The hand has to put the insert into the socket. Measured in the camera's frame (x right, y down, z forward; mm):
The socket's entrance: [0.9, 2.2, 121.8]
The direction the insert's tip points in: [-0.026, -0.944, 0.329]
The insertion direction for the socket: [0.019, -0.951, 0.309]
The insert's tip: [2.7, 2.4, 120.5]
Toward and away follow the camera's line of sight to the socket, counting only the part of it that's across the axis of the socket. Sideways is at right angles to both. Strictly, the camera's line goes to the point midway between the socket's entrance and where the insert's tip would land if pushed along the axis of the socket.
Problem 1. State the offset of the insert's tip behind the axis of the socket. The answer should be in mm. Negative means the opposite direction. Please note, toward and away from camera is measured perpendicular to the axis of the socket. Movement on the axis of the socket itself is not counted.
-1.1

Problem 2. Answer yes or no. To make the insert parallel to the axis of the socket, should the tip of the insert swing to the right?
yes

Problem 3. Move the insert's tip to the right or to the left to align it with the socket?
left

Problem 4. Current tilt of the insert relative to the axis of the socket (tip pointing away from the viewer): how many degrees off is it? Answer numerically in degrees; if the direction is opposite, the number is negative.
1
